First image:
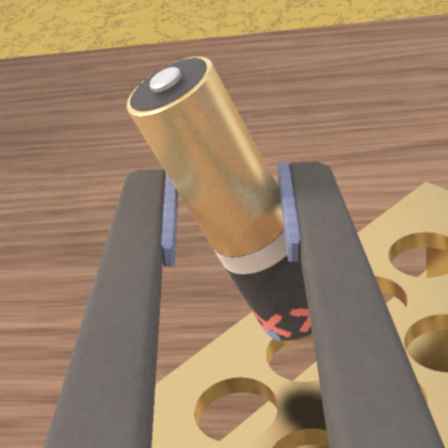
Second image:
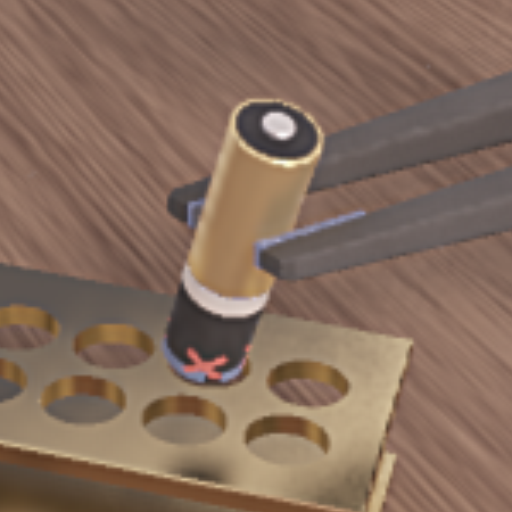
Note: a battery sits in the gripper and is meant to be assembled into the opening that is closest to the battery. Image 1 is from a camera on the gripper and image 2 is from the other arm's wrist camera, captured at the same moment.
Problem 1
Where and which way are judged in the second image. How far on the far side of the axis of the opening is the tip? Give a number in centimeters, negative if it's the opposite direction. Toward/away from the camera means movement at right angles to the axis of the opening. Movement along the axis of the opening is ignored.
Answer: 0.2
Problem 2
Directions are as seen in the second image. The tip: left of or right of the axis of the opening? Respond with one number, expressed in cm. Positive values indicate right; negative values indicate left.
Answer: 0.2
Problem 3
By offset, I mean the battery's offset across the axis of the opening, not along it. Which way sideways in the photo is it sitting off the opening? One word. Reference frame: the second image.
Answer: right
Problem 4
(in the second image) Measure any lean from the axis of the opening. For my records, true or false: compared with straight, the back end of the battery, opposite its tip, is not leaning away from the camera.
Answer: True
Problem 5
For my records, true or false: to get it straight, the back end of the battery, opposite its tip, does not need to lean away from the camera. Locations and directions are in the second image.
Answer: False
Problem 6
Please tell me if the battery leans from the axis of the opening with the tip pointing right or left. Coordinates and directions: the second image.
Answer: Left
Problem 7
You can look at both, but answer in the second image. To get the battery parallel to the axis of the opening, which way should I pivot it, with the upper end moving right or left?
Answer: Left
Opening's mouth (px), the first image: [305, 351]
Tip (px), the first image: [299, 311]
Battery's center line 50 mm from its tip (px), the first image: [167, 83]
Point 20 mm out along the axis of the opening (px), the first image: [294, 270]
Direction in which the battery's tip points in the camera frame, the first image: [0.46, 0.74, 0.49]
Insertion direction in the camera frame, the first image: [0.18, 0.82, 0.55]
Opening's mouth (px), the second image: [184, 419]
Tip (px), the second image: [203, 352]
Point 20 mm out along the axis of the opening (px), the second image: [190, 321]
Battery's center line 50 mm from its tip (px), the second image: [277, 129]
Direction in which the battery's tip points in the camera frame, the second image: [-0.25, 0.62, 0.74]
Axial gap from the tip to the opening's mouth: 1.3 cm
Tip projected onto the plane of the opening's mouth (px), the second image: [198, 415]
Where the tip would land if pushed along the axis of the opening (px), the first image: [306, 363]
